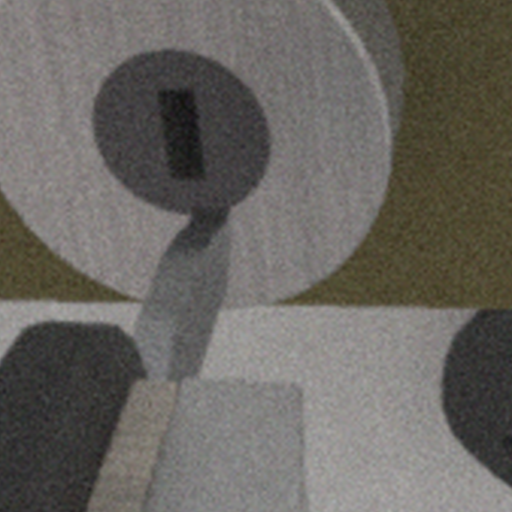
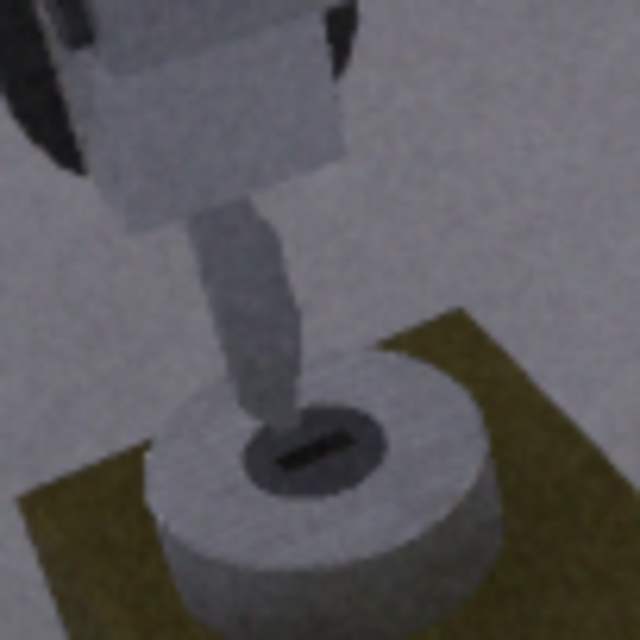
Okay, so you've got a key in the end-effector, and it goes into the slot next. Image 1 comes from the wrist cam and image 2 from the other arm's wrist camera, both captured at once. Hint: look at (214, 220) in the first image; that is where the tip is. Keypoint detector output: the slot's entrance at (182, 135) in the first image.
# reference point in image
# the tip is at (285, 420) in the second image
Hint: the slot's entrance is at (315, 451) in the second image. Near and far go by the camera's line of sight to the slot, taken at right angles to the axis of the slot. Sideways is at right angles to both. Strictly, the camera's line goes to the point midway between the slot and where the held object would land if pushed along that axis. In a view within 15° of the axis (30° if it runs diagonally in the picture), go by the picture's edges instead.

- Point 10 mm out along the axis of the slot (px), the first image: (153, 204)
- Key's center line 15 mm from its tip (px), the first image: (170, 342)
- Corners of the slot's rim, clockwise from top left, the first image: (156, 89), (193, 89), (206, 179), (170, 179)
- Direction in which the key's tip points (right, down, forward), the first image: [0.04, -0.67, 0.74]
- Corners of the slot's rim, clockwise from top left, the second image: (273, 459), (343, 428), (357, 444), (286, 475)
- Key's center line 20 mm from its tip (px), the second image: (231, 223)
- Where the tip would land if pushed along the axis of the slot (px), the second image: (302, 483)
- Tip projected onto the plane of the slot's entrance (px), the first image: (231, 171)
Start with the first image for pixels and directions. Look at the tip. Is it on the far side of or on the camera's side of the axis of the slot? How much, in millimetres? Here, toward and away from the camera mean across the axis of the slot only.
Far side, 1.1 mm
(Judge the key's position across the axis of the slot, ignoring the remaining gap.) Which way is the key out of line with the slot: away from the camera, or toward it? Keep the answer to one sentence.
It is out of line away from the camera.
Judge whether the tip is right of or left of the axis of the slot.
Right
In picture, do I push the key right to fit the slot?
No
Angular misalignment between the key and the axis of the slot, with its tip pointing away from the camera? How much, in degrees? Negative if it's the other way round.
0
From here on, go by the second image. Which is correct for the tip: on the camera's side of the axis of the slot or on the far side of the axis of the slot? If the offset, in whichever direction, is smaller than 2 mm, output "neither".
Camera's side
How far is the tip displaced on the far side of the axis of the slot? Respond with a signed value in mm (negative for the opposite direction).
-3.8
